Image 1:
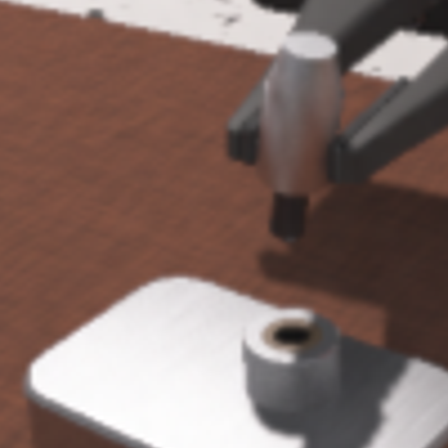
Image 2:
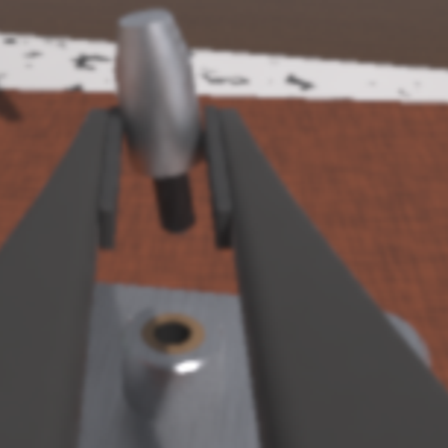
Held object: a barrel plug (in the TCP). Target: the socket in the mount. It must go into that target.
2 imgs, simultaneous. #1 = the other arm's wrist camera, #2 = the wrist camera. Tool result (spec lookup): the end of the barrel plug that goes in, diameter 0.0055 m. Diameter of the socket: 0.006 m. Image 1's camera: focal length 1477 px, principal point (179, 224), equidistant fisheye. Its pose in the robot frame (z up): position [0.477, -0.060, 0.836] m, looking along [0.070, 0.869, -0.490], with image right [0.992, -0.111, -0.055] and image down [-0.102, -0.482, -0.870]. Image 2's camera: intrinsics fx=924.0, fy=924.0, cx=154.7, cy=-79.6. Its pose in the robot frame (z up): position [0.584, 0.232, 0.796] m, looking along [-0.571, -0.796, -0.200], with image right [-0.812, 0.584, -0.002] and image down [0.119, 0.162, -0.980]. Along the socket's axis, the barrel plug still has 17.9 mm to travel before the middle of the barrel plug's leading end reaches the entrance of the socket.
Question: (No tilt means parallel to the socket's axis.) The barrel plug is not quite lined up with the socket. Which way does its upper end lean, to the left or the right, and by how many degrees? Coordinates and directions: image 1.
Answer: To the right, 7°
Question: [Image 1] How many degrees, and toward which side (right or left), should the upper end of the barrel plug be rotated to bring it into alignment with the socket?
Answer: 7° to the left
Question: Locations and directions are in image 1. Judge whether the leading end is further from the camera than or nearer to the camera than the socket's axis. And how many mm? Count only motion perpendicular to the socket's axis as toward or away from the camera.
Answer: Further, 0.8 mm
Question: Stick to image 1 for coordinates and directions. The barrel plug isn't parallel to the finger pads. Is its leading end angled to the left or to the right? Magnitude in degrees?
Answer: Left, 9°
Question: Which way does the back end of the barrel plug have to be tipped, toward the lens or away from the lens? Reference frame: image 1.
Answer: Away from the lens
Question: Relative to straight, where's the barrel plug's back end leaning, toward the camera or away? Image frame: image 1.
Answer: It's leaning toward the camera.
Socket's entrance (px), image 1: (291, 335)
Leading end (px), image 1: (286, 234)
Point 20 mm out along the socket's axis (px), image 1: (289, 224)
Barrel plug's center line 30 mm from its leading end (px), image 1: (307, 61)
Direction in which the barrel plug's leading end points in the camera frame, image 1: [-0.06, 0.81, 0.58]
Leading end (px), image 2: (179, 227)
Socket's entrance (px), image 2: (172, 333)
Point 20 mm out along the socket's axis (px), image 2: (173, 213)
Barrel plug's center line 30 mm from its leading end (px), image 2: (147, 35)
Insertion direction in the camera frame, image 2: [0.00, 0.98, 0.20]
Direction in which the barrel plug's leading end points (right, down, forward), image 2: [0.15, 0.97, 0.17]
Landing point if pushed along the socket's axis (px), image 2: (178, 335)
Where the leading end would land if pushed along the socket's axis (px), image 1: (288, 332)
